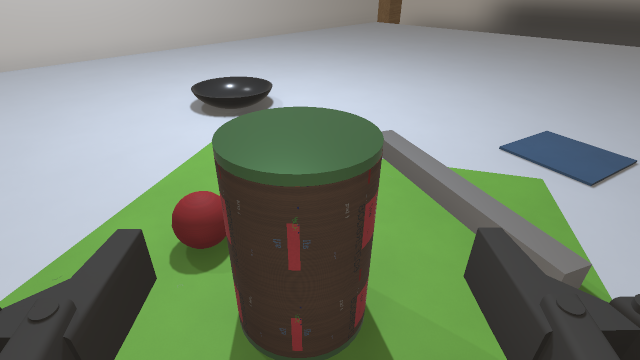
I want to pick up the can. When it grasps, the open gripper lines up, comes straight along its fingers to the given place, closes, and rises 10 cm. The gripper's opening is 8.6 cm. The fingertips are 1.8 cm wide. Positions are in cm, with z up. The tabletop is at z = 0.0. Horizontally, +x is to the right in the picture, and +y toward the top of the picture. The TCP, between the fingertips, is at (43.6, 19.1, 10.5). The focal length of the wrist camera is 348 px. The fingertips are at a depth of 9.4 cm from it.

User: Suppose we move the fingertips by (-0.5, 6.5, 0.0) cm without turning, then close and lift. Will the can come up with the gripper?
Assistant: Yes

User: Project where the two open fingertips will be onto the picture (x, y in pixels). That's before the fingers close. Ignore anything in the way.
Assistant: (201, 150) and (402, 150)

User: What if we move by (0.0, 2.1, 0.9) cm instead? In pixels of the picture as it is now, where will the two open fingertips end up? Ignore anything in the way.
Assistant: (171, 185) and (452, 185)

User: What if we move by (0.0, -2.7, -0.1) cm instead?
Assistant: (94, 349) and (517, 343)
